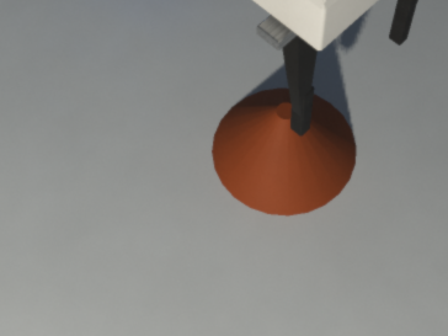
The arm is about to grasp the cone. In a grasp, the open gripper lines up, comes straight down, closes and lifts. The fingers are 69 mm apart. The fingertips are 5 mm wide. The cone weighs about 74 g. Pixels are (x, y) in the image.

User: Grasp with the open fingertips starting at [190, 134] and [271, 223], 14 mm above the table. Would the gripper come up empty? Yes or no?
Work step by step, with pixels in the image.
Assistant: Way in: clear.
Between the pads: nothing. They close 8 mm to the side of it.
Answer: Yes
